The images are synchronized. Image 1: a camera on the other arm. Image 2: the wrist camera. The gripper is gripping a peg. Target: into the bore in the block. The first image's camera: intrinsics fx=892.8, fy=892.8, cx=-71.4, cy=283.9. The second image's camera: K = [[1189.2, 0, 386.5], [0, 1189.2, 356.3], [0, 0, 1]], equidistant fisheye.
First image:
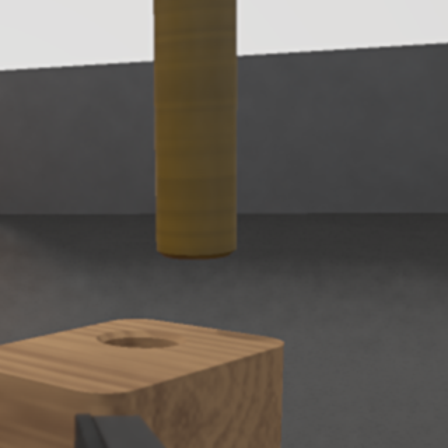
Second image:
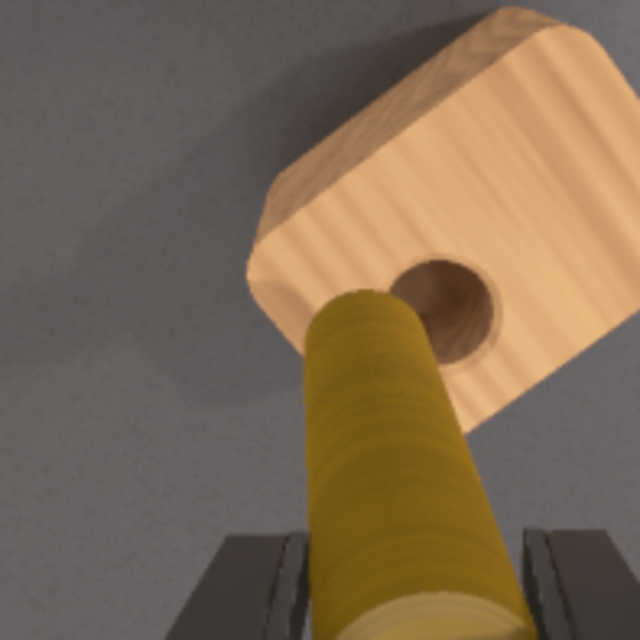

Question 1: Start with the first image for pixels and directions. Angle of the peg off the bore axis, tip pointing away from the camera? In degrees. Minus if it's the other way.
3
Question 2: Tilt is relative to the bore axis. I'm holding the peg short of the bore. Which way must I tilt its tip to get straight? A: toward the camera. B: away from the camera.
A
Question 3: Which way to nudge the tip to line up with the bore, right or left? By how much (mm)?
Left, 13.9 mm
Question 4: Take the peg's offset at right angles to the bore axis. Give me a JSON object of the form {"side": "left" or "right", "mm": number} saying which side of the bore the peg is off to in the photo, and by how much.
{"side": "right", "mm": 13.9}
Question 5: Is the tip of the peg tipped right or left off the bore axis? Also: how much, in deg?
Right, 1°
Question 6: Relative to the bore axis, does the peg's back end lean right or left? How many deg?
Left, 1°
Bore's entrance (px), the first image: [141, 338]
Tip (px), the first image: [196, 254]
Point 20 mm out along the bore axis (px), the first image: [141, 264]
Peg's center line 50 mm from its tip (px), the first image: [194, 59]
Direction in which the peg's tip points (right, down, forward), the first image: [0.06, 0.98, 0.19]
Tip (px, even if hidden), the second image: [365, 347]
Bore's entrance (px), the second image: [439, 316]
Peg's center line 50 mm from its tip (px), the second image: [387, 464]
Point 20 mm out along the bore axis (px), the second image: [448, 353]
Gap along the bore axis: 22.7 mm
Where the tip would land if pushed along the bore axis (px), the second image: [362, 305]
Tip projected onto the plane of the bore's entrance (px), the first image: [194, 338]
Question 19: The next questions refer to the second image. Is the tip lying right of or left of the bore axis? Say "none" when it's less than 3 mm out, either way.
Left
